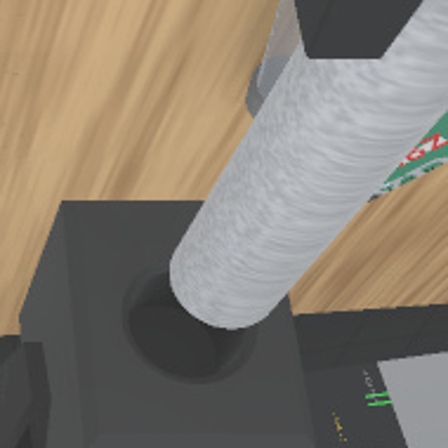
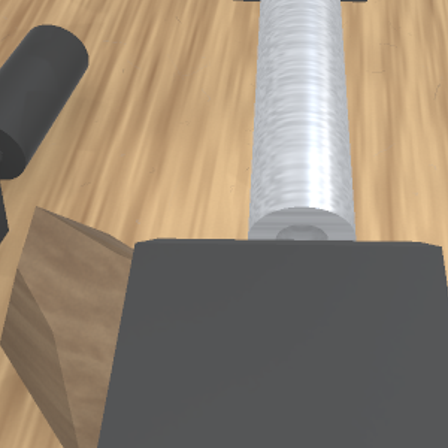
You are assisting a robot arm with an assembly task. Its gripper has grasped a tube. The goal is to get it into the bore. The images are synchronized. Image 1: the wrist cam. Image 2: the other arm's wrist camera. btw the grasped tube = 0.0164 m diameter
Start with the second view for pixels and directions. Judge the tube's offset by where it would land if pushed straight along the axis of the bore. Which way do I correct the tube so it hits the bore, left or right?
left
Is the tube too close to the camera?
No.
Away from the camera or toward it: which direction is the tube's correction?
Toward the camera.
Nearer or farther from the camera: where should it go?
nearer
